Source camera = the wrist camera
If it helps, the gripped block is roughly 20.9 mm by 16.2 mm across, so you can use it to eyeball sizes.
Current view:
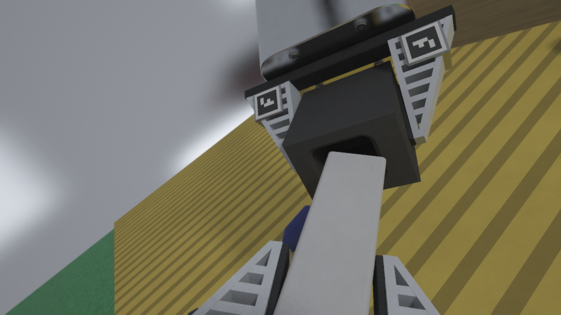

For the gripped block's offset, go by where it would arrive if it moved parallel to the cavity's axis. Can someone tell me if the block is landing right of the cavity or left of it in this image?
It's landing right of it.
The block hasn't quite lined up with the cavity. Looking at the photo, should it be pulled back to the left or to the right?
It should be pulled back to the left.
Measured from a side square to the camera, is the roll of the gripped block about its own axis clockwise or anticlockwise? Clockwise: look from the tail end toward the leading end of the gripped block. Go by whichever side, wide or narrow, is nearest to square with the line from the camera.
anticlockwise
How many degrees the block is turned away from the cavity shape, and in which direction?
23° clockwise
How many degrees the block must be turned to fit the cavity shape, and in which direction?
23° counterclockwise
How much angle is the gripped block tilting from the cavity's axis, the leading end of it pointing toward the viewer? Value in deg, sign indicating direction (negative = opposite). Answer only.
3
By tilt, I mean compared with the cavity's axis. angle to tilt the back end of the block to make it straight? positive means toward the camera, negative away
+3°
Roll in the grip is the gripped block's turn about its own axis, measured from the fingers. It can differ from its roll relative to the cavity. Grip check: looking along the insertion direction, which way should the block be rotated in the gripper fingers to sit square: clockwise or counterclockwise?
Clockwise
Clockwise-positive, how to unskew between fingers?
+3°
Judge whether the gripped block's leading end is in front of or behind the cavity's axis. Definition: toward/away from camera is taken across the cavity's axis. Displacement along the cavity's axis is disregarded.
in front
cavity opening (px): (346, 165)
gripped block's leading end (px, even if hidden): (355, 170)
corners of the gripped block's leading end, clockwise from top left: (329, 151), (385, 157), (381, 189), (329, 182)
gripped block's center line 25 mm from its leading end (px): (345, 218)
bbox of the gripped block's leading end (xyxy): [329, 151, 385, 189]
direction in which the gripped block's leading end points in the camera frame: [0.31, -0.59, 0.75]
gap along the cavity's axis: 0.90 cm
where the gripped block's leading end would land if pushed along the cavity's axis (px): (356, 157)
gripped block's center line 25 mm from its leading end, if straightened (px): (352, 216)
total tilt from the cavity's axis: 6 deg
